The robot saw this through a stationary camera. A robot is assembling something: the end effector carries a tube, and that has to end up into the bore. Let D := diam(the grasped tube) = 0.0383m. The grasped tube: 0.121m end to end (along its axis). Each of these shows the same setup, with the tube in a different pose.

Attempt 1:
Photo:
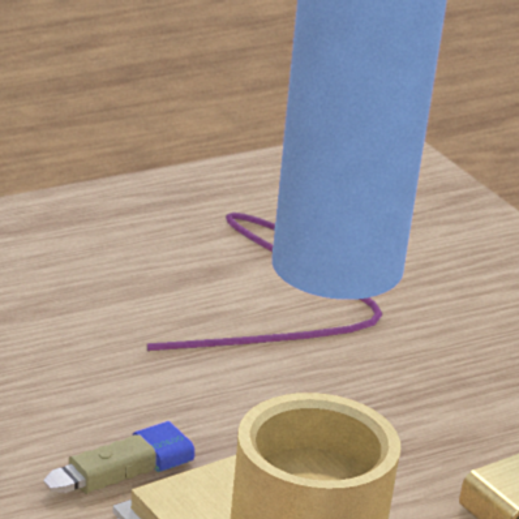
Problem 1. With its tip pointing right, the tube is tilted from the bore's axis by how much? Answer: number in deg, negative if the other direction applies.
0
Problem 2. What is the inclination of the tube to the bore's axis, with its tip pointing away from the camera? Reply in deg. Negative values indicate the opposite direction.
1
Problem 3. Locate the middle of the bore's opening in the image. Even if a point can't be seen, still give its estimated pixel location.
[319, 438]
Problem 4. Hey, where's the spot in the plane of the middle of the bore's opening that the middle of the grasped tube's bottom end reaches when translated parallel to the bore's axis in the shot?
[316, 424]
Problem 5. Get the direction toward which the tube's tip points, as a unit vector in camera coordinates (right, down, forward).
[-0.02, 0.79, 0.61]

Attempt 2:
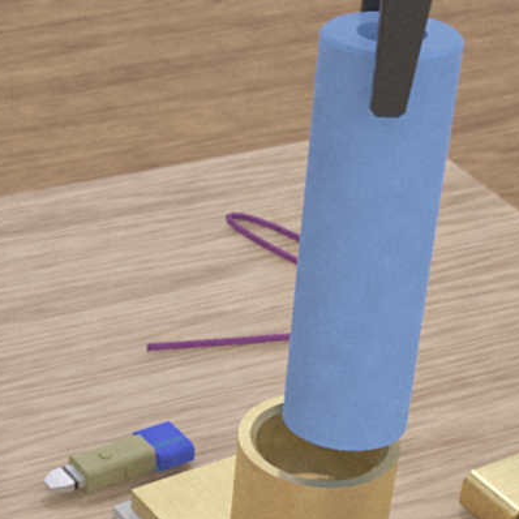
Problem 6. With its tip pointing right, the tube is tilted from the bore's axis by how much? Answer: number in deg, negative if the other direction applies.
1
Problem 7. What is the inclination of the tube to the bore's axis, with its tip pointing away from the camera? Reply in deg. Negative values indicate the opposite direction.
-4
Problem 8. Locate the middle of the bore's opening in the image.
[319, 438]
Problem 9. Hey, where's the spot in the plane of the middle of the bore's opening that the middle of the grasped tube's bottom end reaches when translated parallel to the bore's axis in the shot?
[342, 431]
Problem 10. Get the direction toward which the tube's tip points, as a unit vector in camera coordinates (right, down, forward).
[-0.02, 0.84, 0.54]

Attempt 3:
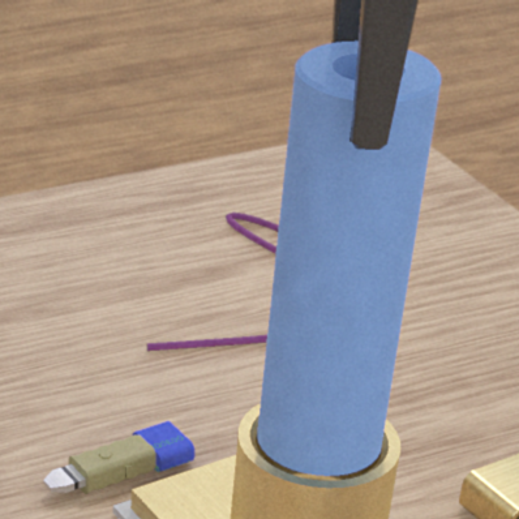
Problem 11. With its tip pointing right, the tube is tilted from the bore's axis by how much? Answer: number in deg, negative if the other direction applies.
0
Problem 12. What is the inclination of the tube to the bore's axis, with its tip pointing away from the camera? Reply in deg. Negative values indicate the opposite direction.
0
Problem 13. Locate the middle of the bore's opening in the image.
[319, 438]
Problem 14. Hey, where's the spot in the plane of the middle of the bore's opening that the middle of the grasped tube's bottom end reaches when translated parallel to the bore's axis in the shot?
[319, 438]
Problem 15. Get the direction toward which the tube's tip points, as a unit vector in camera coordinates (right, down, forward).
[-0.02, 0.80, 0.60]

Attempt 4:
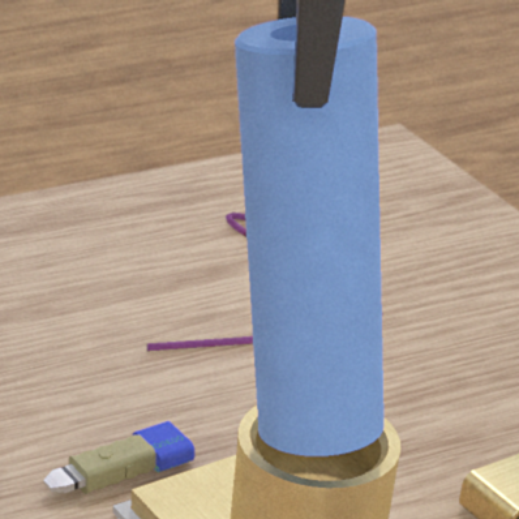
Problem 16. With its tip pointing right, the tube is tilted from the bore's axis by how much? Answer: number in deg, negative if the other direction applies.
9
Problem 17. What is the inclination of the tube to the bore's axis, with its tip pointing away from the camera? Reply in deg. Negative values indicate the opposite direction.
-8
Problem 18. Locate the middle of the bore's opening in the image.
[319, 438]
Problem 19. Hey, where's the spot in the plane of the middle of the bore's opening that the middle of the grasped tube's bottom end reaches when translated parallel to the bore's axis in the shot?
[319, 438]
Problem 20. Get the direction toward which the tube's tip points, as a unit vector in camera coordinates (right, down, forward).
[0.10, 0.88, 0.47]

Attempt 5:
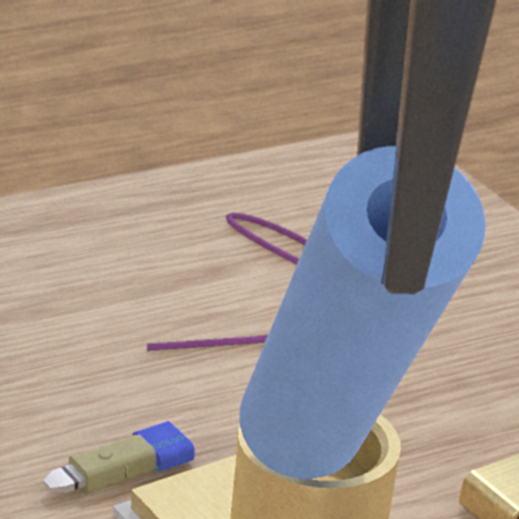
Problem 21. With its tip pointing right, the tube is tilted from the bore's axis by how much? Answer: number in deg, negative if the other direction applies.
-9
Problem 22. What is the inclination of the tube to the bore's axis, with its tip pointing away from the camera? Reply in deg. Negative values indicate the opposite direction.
30
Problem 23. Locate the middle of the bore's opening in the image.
[319, 438]
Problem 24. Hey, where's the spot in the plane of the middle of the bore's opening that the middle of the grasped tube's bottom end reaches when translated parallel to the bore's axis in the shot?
[298, 447]
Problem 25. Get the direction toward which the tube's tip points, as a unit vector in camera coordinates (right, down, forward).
[-0.09, 0.37, 0.92]

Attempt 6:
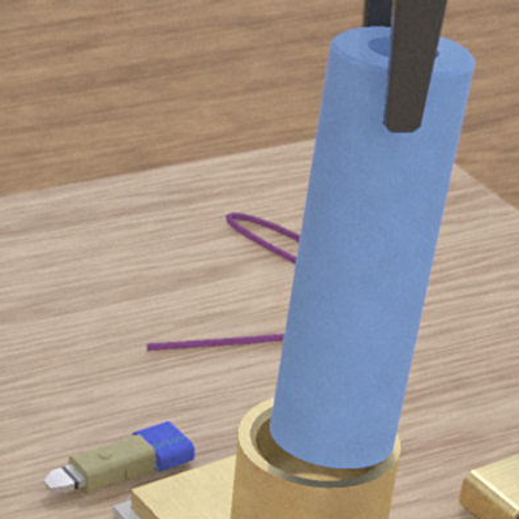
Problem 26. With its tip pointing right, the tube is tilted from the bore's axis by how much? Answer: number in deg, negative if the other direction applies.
-2
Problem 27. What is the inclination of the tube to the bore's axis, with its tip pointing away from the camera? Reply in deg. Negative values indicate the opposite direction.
-5
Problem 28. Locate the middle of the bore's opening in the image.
[319, 438]
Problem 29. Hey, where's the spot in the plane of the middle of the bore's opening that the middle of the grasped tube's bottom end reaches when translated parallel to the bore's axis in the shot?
[330, 444]
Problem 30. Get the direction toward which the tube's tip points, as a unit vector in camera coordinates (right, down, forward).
[-0.08, 0.84, 0.54]
